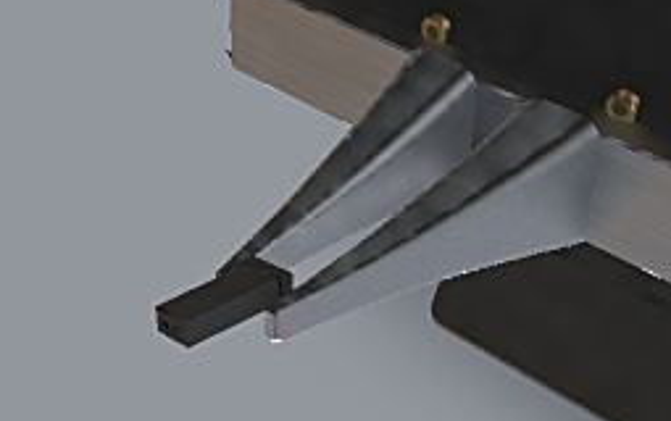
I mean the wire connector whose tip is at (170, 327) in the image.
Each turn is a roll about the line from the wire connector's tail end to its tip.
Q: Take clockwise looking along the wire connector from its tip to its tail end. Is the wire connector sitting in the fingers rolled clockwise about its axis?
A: no
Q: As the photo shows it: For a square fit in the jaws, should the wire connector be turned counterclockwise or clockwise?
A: clockwise
